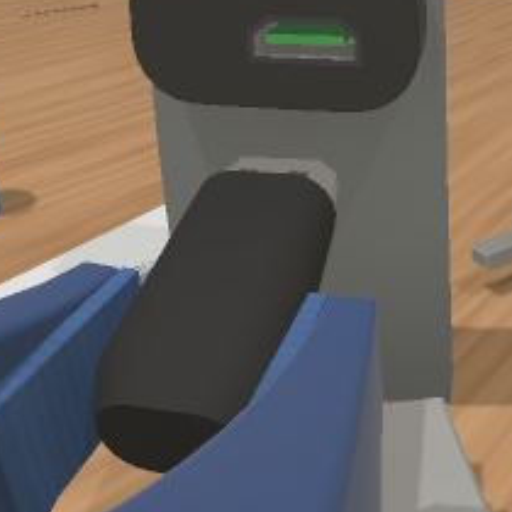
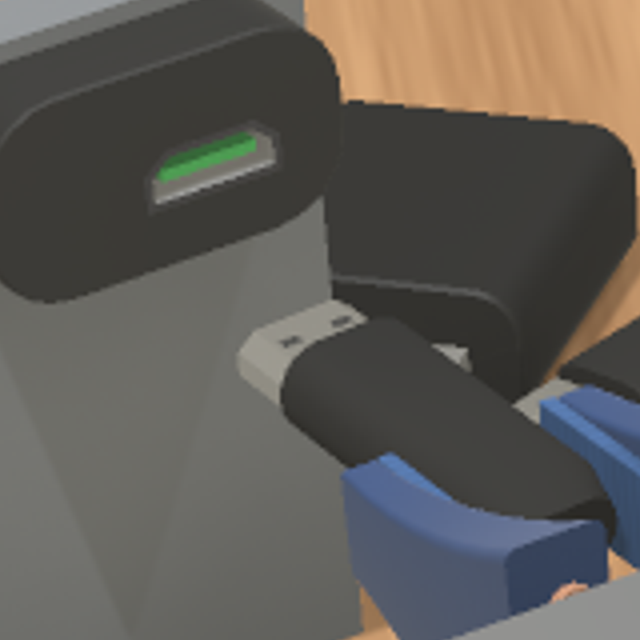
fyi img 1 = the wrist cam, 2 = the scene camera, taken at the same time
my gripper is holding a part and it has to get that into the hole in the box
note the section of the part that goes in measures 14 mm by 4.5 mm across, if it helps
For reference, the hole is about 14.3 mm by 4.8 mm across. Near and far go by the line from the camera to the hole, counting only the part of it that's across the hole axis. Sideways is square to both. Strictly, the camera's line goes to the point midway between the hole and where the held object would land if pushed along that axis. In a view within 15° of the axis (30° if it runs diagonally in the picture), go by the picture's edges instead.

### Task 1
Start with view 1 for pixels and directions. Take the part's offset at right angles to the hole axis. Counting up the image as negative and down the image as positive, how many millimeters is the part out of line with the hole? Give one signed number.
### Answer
+13.6 mm
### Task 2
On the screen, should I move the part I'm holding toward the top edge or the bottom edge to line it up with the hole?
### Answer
top
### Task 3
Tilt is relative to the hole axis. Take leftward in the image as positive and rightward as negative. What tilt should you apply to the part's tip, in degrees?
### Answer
-3°
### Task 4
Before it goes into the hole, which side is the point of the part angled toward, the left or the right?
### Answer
It's angled toward the left.
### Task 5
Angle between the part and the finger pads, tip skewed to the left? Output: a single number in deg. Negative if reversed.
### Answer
5
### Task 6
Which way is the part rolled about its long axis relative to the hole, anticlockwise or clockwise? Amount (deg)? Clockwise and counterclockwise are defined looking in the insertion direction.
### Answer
0 deg
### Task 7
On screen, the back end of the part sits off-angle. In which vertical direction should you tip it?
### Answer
Up
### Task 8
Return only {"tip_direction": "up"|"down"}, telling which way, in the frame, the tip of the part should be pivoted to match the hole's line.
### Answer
{"tip_direction": "down"}
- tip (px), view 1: [281, 173]
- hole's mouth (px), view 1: [303, 41]
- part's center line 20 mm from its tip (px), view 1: [245, 259]
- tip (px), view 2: [293, 332]
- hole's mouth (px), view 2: [212, 163]
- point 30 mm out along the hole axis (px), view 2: [362, 272]
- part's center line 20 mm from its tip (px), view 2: [405, 417]
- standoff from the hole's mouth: 14.4 mm
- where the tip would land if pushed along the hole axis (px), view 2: [223, 279]
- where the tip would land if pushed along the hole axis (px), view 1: [307, 134]
